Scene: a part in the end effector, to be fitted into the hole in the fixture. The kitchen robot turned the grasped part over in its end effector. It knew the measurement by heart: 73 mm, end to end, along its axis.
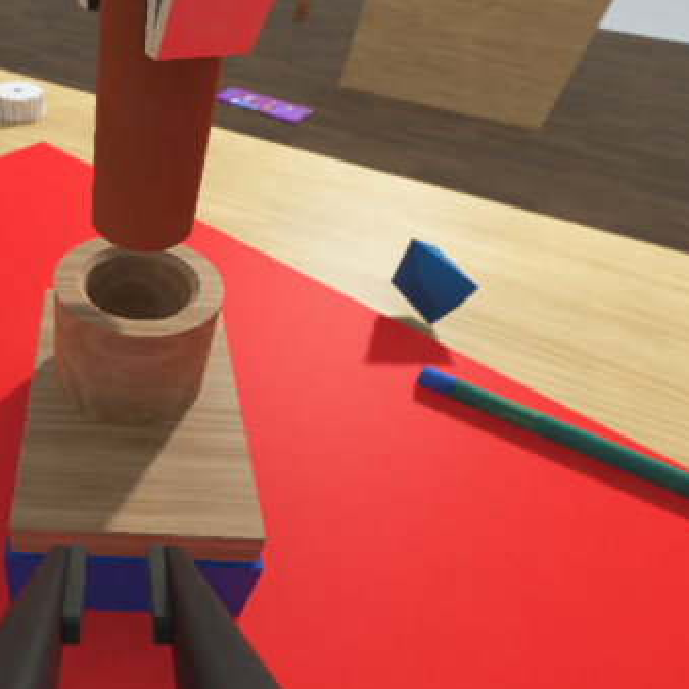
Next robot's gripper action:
It's lined up and straight, so guide it straight in.
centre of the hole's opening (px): (138, 280)
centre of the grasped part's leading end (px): (141, 228)
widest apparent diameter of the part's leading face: 84 px
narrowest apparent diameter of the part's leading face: 44 px
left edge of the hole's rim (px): (84, 274)
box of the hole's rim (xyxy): [84, 249, 192, 314]
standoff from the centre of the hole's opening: 14 mm
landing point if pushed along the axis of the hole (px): (136, 277)
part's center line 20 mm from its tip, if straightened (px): (150, 148)
